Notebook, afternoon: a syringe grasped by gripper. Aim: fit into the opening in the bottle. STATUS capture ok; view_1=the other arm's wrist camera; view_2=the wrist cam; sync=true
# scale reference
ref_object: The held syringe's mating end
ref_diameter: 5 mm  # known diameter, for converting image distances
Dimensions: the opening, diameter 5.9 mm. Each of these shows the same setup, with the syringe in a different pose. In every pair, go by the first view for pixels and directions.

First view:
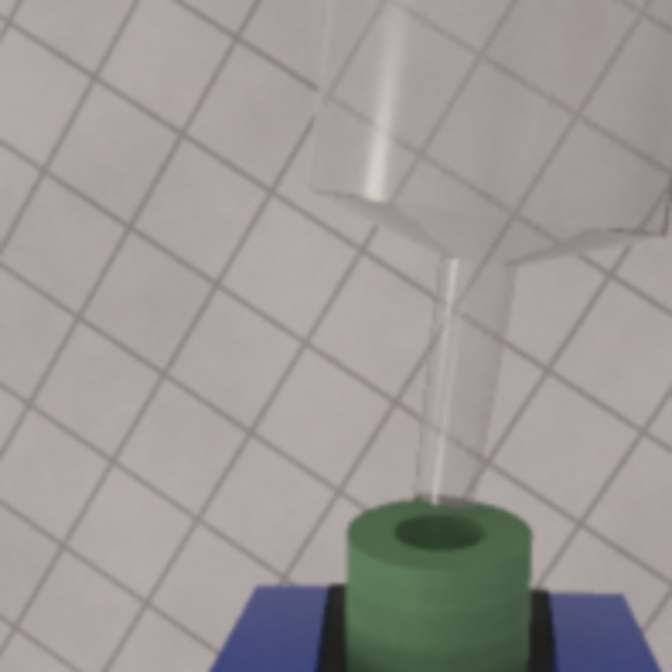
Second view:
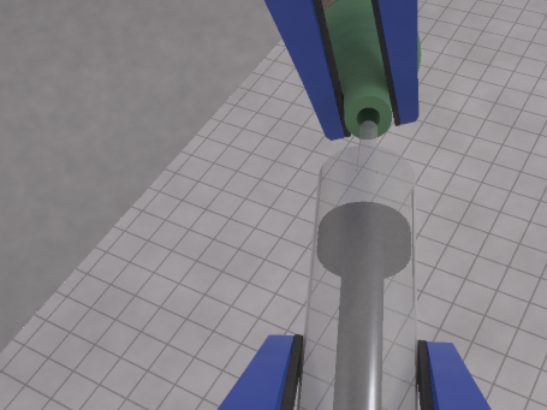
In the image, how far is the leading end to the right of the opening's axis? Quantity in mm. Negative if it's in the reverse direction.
0.3
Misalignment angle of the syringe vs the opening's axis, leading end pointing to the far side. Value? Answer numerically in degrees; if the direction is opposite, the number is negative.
-12
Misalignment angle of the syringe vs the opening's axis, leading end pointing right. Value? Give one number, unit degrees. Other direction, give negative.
-7
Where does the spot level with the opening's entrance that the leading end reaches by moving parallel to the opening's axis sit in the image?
(443, 524)
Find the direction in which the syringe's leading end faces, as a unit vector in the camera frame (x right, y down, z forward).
[-0.12, 0.98, 0.18]
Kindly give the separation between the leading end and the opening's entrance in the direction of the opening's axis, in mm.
1.7

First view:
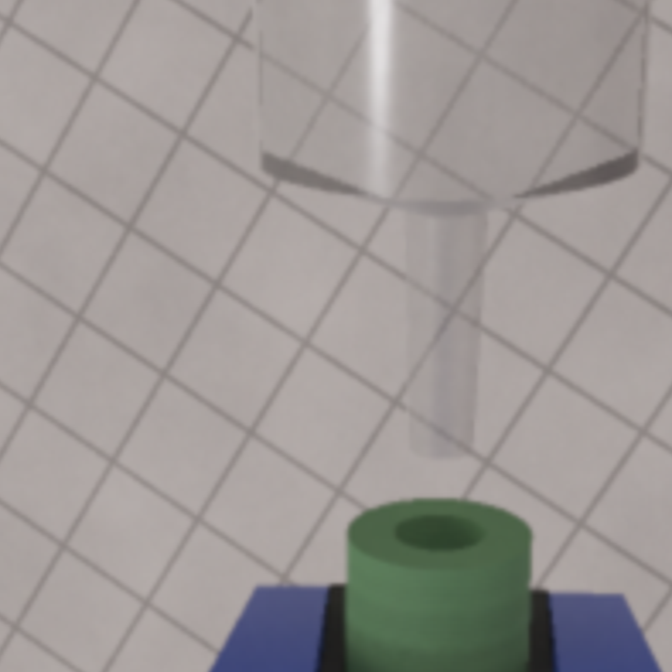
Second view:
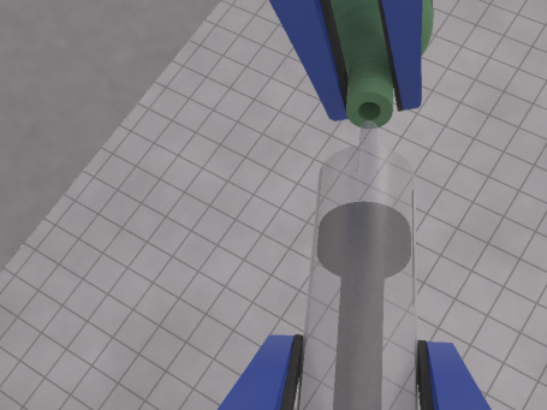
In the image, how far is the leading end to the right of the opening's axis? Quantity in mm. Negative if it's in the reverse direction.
0.0
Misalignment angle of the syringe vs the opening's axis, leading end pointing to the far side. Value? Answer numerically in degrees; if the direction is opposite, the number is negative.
0
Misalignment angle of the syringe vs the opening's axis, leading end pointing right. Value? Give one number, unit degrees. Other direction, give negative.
0
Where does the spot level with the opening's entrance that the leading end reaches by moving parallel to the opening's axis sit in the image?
(439, 532)
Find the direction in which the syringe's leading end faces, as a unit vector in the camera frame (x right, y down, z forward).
[0.02, 0.93, 0.38]
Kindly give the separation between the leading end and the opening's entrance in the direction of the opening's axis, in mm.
5.7

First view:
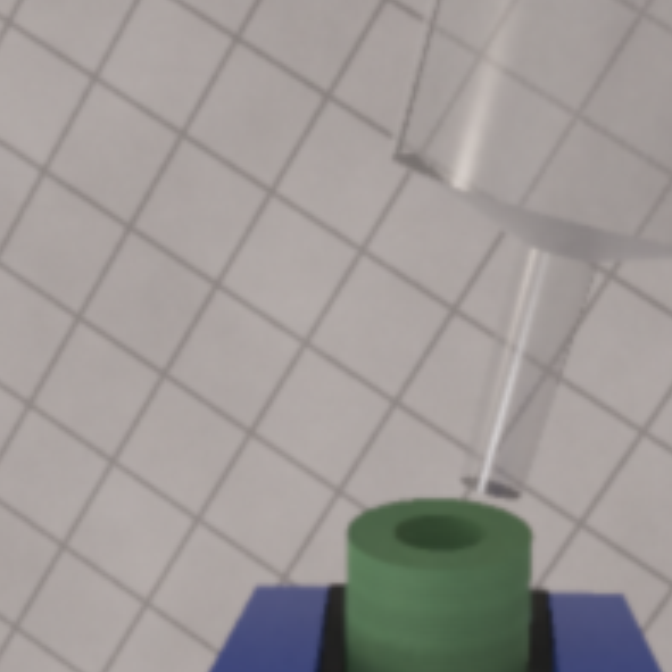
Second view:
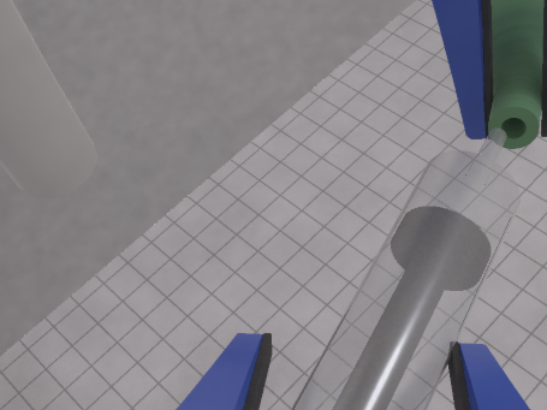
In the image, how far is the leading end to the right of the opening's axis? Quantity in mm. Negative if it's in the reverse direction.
3.1
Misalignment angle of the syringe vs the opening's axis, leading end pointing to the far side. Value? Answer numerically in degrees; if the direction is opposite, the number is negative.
-7
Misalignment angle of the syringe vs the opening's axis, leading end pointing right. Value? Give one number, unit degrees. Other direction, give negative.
-14
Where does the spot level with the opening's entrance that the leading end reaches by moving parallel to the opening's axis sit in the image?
(488, 538)
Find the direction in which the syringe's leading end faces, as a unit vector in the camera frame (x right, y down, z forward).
[-0.23, 0.93, 0.28]
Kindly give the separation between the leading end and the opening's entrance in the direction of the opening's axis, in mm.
3.4

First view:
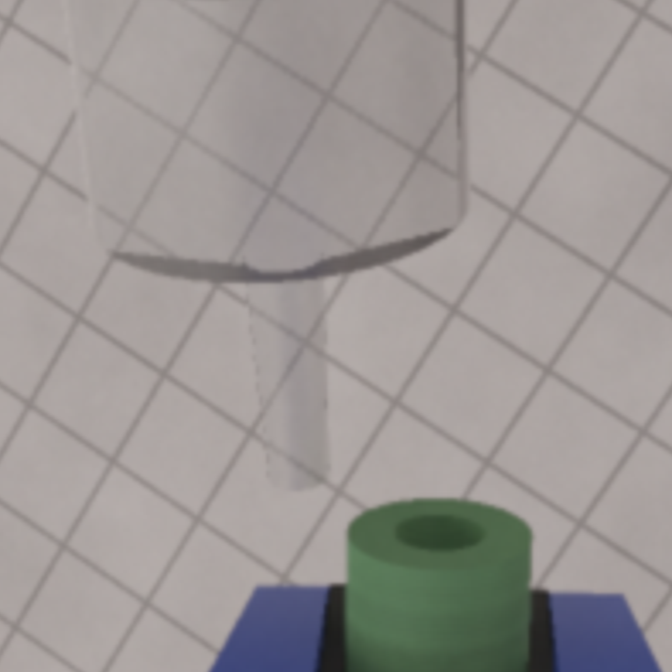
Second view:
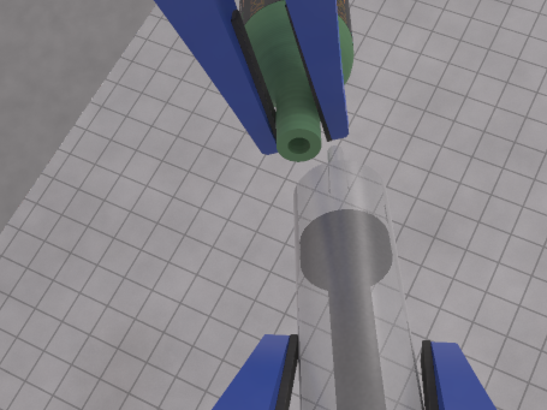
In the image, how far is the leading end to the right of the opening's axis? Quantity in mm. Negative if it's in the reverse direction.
-9.0
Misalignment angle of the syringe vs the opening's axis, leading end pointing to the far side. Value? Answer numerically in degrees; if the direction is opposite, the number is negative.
8
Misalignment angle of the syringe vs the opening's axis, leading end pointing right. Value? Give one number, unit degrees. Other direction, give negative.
3
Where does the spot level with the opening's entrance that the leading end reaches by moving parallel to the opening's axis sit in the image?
(299, 517)
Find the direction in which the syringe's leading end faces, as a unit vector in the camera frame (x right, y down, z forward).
[0.08, 0.87, 0.49]
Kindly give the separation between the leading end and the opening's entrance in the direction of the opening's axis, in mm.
2.9

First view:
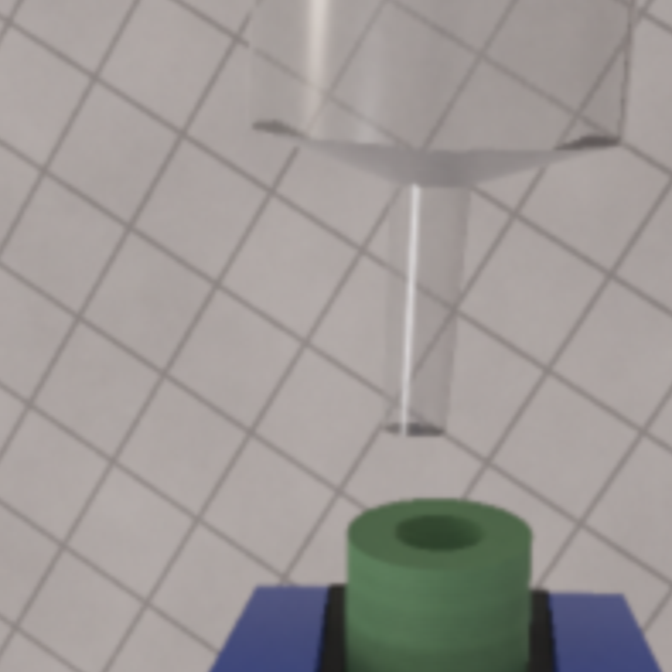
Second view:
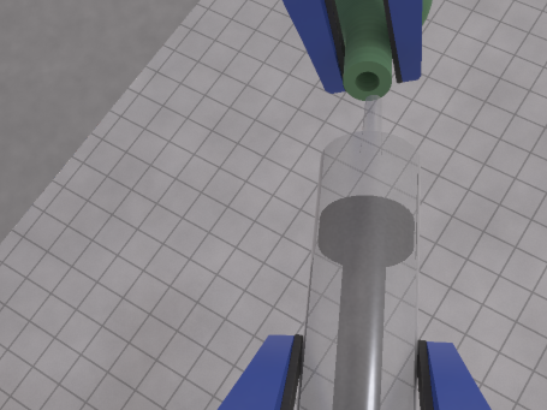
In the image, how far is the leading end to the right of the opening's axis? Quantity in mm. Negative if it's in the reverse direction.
-1.7
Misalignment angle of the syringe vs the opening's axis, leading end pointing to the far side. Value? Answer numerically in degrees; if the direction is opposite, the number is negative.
-7
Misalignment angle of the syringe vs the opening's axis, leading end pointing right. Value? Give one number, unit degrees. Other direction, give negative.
-3
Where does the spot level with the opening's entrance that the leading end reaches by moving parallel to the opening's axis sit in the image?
(412, 530)
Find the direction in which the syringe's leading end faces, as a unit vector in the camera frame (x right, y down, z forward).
[-0.04, 0.96, 0.26]
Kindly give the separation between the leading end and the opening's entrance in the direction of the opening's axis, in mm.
6.8
